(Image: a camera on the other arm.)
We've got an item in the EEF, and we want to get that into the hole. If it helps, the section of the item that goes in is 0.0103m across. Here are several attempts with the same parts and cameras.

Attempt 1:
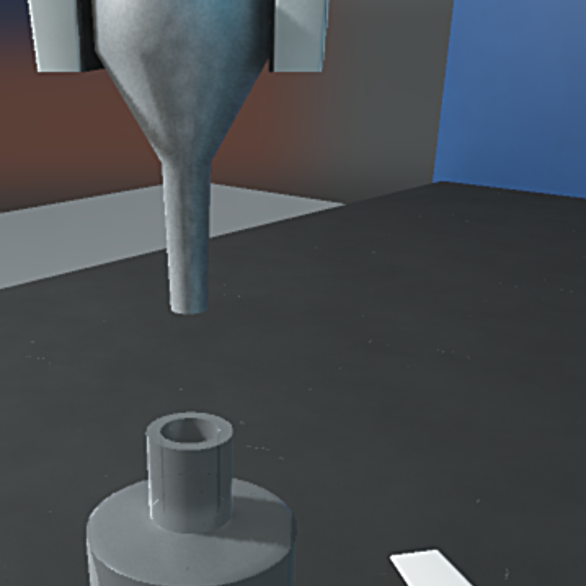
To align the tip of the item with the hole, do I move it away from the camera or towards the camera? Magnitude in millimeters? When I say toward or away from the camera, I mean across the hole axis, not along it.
towards, 1.8 mm

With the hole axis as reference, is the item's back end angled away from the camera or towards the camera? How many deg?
0°

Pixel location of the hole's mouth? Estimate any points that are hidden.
x=189, y=430

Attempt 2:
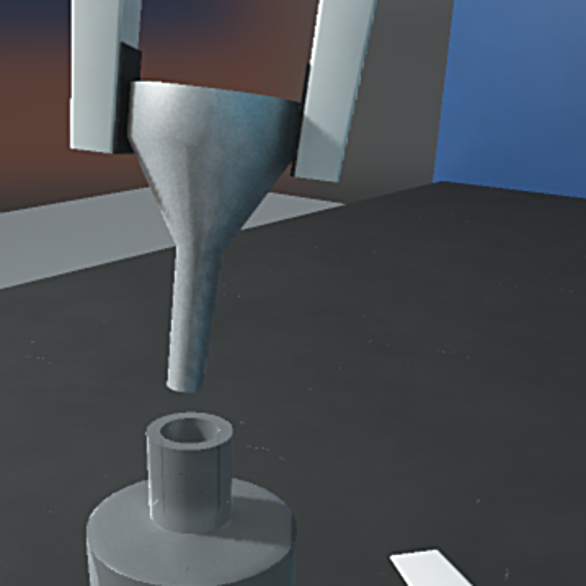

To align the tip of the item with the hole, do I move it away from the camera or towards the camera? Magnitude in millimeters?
away, 2.8 mm

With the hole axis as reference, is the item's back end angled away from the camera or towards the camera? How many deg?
away, 6°

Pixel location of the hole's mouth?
x=189, y=430

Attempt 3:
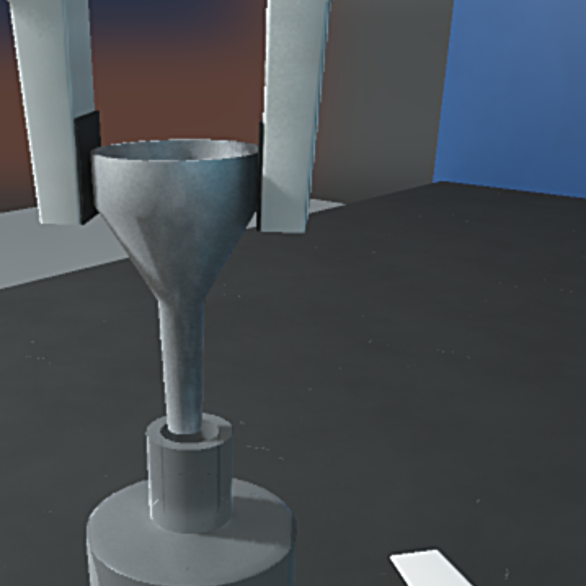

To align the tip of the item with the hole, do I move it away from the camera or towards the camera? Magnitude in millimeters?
away, 1.5 mm

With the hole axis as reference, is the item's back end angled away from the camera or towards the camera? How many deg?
0°

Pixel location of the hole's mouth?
x=189, y=430

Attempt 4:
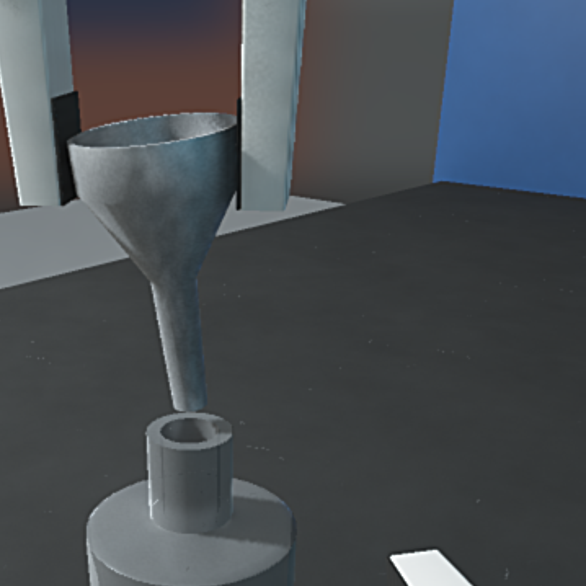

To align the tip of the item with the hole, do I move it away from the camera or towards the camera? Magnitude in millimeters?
towards, 2.6 mm

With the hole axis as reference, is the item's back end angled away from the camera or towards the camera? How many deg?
towards, 3°

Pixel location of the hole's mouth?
x=189, y=430
